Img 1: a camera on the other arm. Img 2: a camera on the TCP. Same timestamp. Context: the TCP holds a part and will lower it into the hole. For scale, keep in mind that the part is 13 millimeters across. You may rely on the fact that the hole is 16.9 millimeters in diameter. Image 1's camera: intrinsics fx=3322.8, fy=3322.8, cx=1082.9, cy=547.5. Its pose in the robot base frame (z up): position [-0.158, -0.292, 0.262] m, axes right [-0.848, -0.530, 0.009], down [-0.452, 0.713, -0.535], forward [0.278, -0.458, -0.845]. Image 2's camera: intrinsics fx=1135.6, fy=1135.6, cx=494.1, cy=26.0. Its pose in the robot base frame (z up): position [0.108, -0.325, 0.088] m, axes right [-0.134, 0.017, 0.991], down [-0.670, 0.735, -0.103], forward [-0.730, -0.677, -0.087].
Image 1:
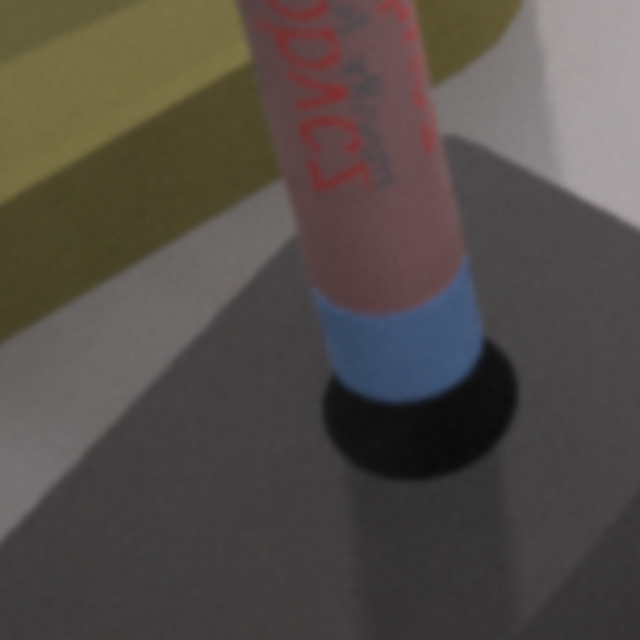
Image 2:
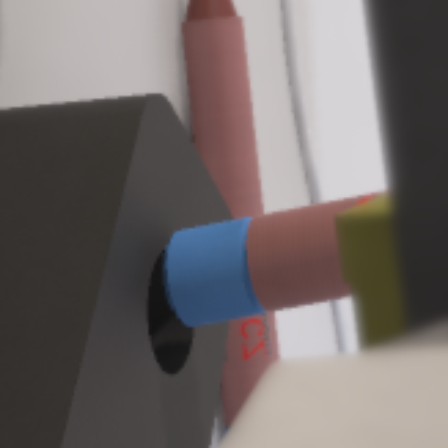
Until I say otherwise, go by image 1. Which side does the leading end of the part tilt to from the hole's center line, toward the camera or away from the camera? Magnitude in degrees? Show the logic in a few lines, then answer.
If it were straight, the part would be seen about 37° from end-on
It's seen about 43° from end-on
Its tail end leans 43 - 37 = 6° away from the camera, so its leading end points toward the camera
=> Toward, 6°

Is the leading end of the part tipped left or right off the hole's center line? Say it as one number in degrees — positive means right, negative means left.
-1

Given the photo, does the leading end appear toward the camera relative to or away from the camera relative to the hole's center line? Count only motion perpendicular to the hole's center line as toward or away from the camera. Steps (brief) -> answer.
Image 1: leading end at (408, 351), hole at (420, 400)
Image 2: leading end at (179, 279), hole at (172, 310)
Let g be the gap along the axis, d the offset away from image 1's camera, and s the offset to the right in image 1
s ≈ 0.1 mm
In image 1 it looks 4.3 mm out along the axis: 0.59 g + 0.81 d = 4.3
In image 2 it looks 1.0 mm out along the axis: 0.93 g - 0.13 d + 0.35 s = 1.0
Solving: g = 1.6 mm, d = 4.1 mm
=> Away
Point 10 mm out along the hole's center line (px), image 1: (401, 331)
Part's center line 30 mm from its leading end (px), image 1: (348, 99)
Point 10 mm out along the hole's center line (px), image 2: (243, 304)
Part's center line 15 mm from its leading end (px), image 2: (286, 259)
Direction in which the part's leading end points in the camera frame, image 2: [-0.98, 0.20, 0.07]
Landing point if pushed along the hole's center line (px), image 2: (167, 280)
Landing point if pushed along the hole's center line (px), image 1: (411, 362)
